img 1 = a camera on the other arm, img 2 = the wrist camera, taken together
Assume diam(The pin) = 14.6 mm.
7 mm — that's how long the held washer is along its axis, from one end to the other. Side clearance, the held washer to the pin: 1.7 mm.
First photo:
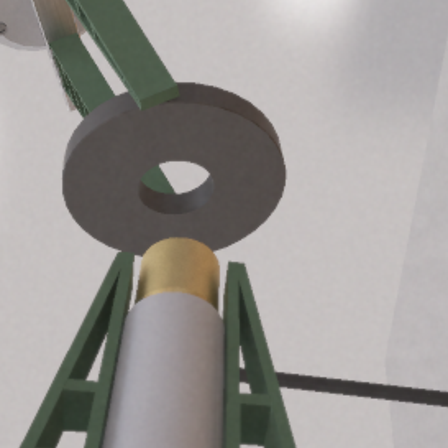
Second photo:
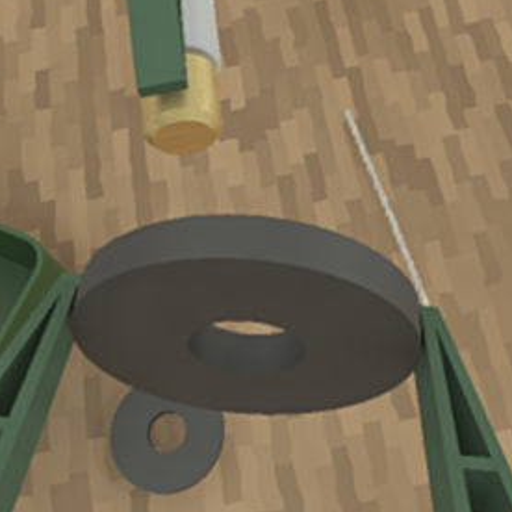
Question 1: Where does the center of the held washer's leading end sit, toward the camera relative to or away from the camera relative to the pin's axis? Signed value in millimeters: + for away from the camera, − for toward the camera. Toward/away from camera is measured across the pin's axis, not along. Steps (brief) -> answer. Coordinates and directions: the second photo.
The second photo: leading end at [250, 308], pin at [184, 138]
The first photo: leading end at [176, 188], pin at [180, 263]
Let g be the gap along the axis, d the offset away from the second photo's camera, and s the offset to the right in the second photo
s ≈ 8.2 mm
In the second photo it looks 27.3 mm out along the axis: 0.83 g + 0.56 d - 0.02 s = 27.3
In the first photo it looks -2.8 mm across the axis (right is positive): 0.99 d + 0.17 s = -2.8
Solving: g = 35.9 mm, d = -4.2 mm
Final answer: -4.2
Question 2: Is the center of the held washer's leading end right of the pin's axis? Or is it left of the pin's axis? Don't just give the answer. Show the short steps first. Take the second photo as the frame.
Leading end at [250, 308], pin at [184, 138]
Gap along the axis ≈ 36.0 mm
Pushed straight on, it lands at [227, 120]
Its miss has a component of 45.1 px right
Scale that way ≈ 5.52 px/mm
Offset = 45.1 / 5.52 = 8.2 mm
Final answer: right
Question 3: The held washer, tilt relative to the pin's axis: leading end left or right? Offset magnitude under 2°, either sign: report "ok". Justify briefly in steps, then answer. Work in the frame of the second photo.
Leading end at [250, 308]
10 mm back along its center line: [244, 368]
If it were straight, that would be at [258, 370]
The difference has a component of 13.9 px left
At about 6.74 px/mm, that's 13.9 / 6.74 = 2.1 mm
Its tail end leans asin(2.1 / 10) = 12° that way, so its leading end points right
Final answer: right
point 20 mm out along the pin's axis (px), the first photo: [187, 199]
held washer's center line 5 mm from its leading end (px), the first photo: [174, 173]
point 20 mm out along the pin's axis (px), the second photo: [192, 235]
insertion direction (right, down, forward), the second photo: [-0.16, -0.82, 0.55]
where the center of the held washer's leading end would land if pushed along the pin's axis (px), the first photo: [162, 297]
